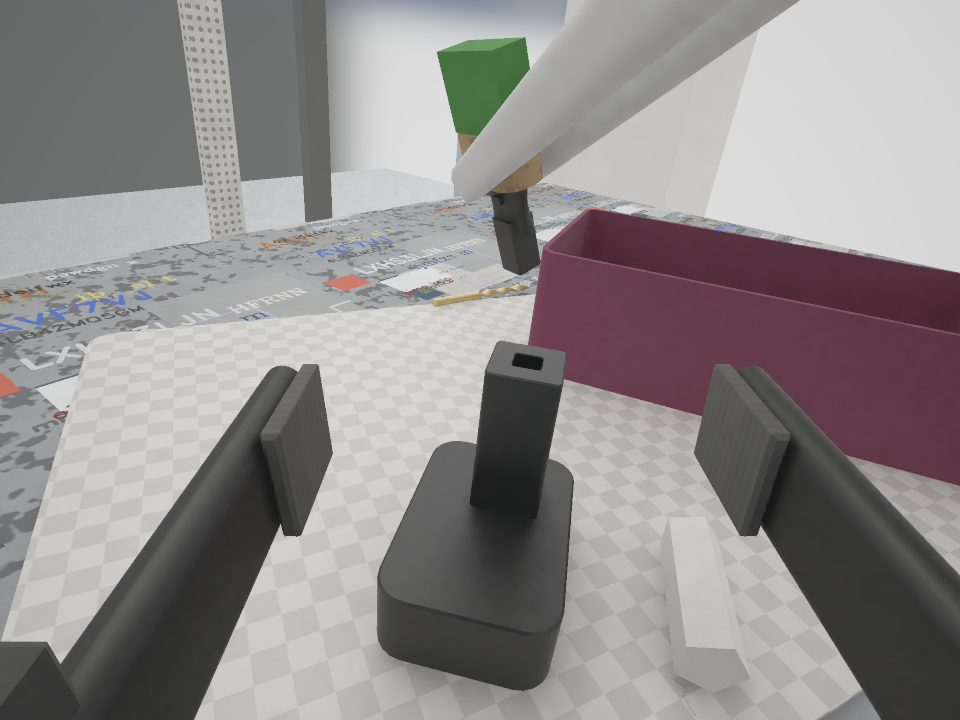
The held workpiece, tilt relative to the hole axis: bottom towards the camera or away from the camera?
Away
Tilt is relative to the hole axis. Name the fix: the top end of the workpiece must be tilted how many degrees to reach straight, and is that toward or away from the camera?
13 degrees away from the camera
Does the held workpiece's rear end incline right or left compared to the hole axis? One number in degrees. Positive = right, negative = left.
-16
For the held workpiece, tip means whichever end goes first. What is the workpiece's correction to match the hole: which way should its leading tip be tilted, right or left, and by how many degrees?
Left, 16 degrees
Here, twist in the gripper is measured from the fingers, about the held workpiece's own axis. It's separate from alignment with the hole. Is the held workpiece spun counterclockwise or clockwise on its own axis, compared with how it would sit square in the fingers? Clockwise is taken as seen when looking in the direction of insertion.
Clockwise
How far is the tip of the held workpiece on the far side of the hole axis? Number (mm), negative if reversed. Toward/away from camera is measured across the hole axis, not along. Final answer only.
1
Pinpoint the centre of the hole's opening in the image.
[527, 361]
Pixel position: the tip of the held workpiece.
[521, 266]
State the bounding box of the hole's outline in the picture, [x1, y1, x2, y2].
[511, 352, 543, 370]
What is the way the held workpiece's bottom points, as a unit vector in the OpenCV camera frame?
[0.22, 0.76, 0.61]
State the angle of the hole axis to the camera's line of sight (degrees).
63°
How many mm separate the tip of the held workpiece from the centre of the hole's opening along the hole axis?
25 mm
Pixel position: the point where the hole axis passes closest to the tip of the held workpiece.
[542, 269]
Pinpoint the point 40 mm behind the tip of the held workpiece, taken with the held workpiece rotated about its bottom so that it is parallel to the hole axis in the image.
[547, 78]
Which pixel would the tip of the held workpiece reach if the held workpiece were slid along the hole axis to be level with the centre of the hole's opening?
[509, 357]
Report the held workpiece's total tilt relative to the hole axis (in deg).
21°
